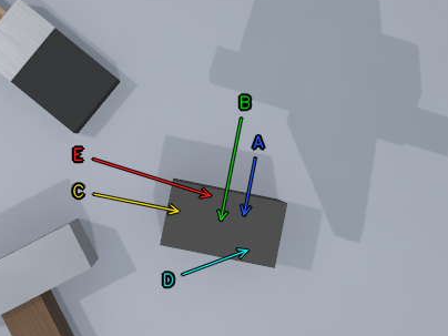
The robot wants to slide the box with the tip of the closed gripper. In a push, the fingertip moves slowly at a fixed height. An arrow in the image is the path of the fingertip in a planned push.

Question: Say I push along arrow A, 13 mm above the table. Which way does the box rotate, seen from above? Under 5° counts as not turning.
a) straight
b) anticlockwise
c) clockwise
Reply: c
